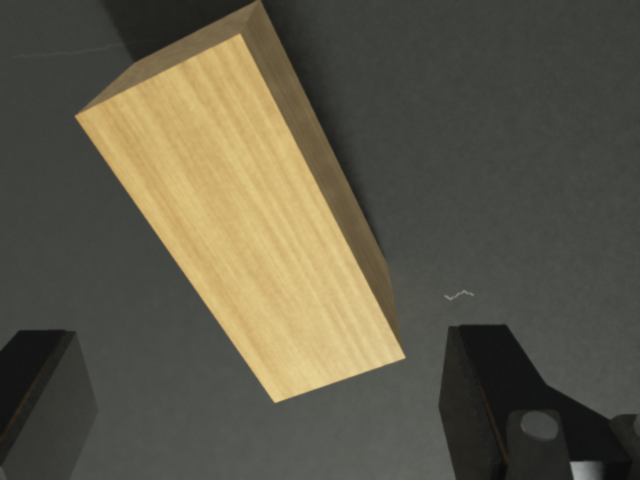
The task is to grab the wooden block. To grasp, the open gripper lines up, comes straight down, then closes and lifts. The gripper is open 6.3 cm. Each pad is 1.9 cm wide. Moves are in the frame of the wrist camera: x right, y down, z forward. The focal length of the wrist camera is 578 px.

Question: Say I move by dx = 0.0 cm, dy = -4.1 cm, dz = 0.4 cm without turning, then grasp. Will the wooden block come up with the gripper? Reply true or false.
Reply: true
